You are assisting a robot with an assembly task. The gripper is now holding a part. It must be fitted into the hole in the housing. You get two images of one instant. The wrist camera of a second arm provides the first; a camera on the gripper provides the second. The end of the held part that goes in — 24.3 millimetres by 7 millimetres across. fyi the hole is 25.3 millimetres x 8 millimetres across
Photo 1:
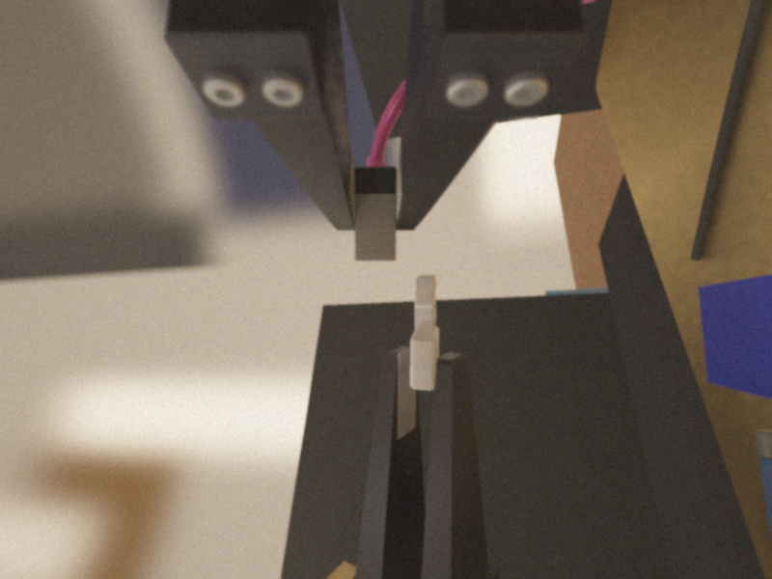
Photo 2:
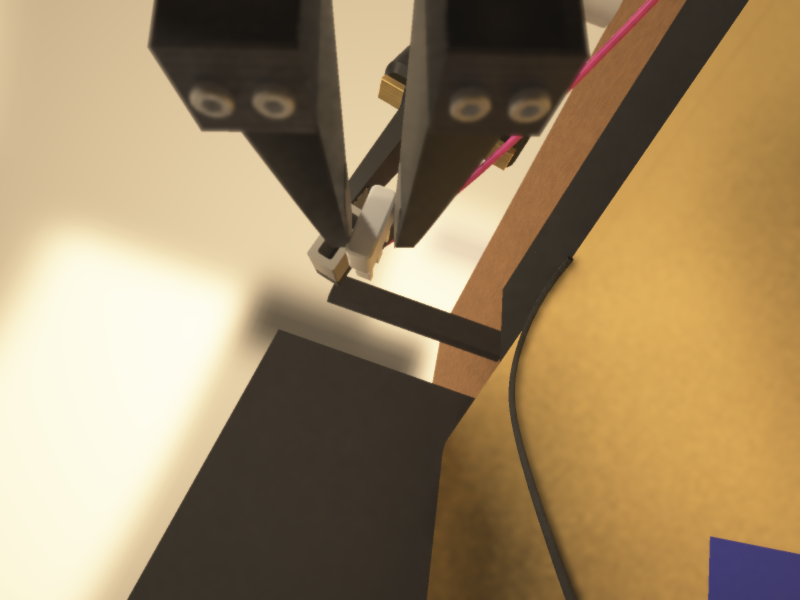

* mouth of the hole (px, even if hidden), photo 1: [375, 259]
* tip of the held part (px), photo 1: [426, 276]
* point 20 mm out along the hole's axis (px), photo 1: [375, 308]
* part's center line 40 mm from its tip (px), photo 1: [425, 372]
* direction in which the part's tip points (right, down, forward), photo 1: [0.00, -1.00, -0.10]
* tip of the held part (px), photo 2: [373, 256]
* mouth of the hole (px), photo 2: [338, 234]
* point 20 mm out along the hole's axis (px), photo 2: [334, 218]
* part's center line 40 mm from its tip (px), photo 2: [371, 223]
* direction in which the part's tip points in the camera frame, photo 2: [-0.02, 0.20, 0.98]
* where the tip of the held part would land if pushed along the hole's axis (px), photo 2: [373, 260]
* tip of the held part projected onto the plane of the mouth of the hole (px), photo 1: [426, 259]
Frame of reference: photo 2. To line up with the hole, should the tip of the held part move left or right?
left
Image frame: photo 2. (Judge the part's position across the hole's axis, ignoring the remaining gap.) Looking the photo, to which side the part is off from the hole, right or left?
Right
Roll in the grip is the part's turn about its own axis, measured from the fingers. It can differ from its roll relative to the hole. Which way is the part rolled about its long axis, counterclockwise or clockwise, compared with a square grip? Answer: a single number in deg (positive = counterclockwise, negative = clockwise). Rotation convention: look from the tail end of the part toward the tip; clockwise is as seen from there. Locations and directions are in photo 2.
-22
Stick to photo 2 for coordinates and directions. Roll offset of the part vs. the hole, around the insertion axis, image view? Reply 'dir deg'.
ccw 11
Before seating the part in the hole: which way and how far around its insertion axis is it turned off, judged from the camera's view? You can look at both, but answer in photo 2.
counterclockwise 11°
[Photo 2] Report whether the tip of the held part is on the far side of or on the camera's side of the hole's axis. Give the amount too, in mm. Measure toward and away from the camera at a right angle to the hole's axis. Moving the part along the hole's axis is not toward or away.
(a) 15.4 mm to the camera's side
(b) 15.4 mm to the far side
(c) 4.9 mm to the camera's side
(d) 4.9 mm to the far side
a
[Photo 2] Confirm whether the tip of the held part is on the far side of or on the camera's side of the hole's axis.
camera's side
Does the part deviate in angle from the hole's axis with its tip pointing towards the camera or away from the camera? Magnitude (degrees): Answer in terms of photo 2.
0°
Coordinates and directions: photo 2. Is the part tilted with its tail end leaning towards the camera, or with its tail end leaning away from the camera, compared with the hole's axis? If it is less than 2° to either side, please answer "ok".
ok
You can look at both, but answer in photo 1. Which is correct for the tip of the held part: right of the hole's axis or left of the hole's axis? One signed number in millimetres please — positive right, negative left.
20.5
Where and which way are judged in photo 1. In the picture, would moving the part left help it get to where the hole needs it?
Yes
